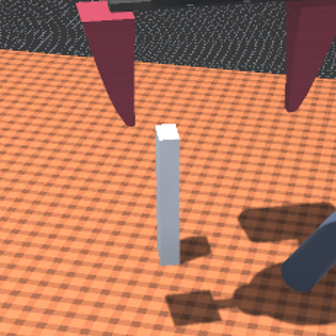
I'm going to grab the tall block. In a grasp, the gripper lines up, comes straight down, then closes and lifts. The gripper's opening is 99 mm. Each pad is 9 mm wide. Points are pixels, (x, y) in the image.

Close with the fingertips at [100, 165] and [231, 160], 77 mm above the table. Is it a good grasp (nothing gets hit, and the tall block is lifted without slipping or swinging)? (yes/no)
yes
